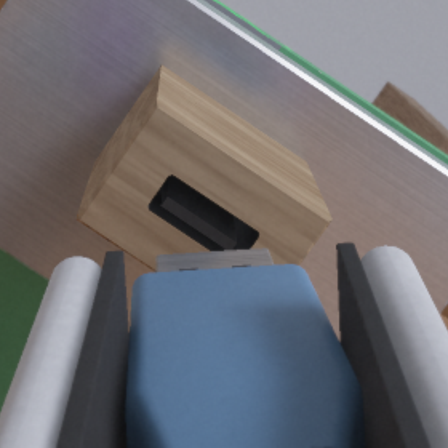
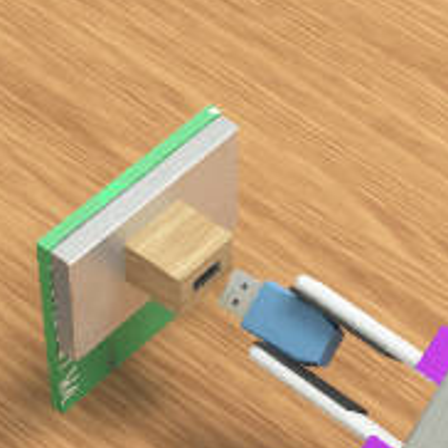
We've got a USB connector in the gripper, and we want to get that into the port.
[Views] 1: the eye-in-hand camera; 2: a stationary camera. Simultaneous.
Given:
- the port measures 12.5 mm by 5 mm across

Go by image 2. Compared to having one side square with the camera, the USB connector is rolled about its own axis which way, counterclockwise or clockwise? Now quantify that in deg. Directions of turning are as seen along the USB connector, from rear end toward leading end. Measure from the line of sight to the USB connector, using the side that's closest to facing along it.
Hard to tell from this view: probably between 17° clockwise and 12° counterclockwise. I'd look again from closer, or from another side.
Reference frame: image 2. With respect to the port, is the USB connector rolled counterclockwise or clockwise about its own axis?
Counterclockwise
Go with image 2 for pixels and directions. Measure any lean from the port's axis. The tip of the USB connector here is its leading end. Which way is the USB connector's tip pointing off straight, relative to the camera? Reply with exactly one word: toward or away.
away
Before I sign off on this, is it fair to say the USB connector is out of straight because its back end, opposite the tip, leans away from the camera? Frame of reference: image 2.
No
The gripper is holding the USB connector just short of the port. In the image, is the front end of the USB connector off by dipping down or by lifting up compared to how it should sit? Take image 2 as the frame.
down
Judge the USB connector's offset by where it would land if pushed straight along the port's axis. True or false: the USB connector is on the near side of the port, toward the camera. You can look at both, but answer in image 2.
False
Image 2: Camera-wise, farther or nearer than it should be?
Farther
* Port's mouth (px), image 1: (203, 220)
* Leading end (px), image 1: (213, 271)
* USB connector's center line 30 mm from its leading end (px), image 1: (242, 423)
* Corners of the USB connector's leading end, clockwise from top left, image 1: (155, 254), (268, 247), (270, 289), (157, 296)
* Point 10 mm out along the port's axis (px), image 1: (205, 257)
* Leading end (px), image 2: (228, 287)
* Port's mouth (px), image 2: (206, 276)
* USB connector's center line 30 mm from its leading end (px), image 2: (306, 333)
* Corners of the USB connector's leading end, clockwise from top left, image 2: (235, 268), (242, 271), (222, 306), (215, 303)
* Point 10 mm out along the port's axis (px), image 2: (232, 292)
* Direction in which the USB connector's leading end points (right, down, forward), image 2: [-0.77, -0.45, 0.46]
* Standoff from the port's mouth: 6.7 mm
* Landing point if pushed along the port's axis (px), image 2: (212, 276)
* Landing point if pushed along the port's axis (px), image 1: (211, 246)
